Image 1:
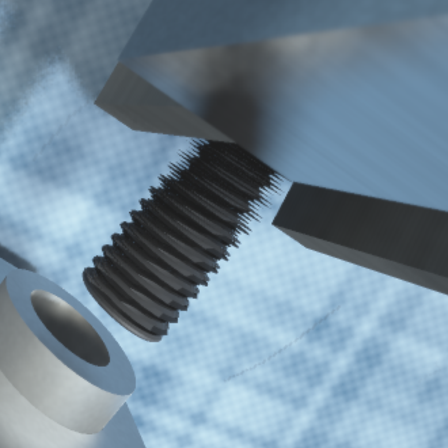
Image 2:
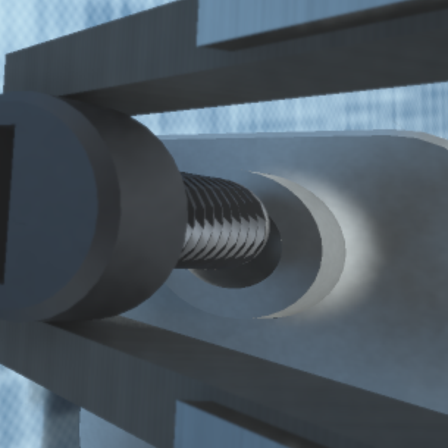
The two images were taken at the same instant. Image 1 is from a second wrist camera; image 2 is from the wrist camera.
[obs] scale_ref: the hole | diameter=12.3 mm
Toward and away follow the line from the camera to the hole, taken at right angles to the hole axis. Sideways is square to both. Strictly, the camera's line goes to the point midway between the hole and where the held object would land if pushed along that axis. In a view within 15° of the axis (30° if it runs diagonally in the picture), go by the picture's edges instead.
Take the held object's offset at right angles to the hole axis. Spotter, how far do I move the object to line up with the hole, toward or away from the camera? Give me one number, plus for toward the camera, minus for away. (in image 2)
-2 mm
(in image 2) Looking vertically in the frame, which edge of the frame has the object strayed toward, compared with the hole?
The top edge
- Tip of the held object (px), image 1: [119, 306]
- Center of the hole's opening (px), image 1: [69, 325]
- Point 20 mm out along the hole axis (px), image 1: [165, 205]
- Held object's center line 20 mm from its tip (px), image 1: [220, 181]
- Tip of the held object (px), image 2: [215, 223]
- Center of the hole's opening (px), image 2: [225, 242]
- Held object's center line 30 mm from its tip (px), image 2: [63, 209]
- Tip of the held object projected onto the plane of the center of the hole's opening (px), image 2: [241, 225]
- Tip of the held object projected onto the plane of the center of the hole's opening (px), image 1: [88, 344]
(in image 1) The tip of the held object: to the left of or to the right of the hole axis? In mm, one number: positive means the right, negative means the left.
3
